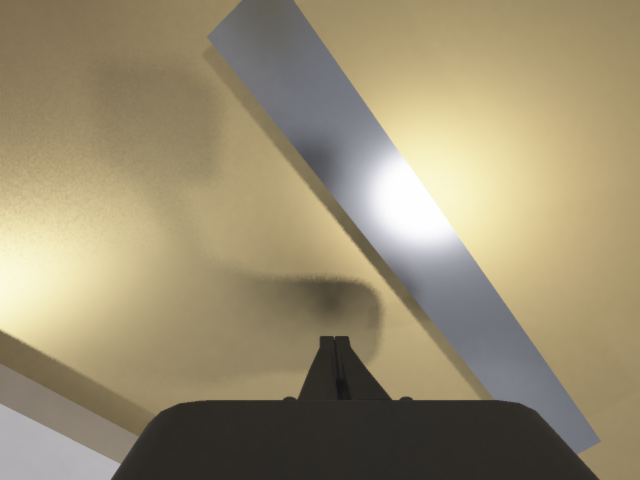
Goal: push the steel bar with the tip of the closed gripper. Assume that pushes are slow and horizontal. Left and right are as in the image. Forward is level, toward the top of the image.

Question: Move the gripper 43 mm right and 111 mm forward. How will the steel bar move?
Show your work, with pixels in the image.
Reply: The push goes from [333, 347] to [442, 110].
In the image, it goes mostly up.
The center of mass is at [434, 272].
The push's line passes left of the center of mass.
Pushing up, left of the center of mass, turns it clockwise.
Answer: It slides, and turns clockwise by about 25° (seen from above).
